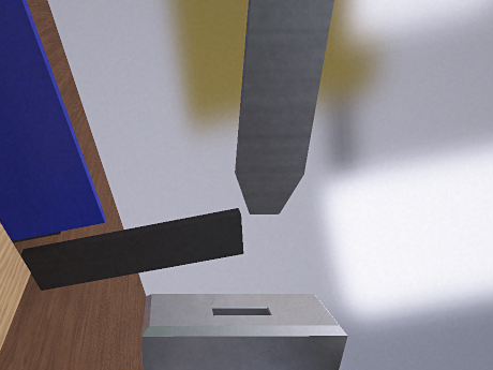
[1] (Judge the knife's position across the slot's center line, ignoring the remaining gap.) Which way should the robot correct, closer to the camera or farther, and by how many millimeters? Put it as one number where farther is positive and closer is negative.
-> +7 mm

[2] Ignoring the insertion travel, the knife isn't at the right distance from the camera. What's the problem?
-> It's too close to the camera.

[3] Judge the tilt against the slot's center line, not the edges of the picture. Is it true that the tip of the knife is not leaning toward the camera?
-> Yes

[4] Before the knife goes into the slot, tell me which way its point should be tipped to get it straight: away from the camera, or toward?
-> Toward

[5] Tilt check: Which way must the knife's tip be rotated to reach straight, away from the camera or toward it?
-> The tip must be rotated 3° toward the camera.

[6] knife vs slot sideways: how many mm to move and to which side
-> 3 mm, left
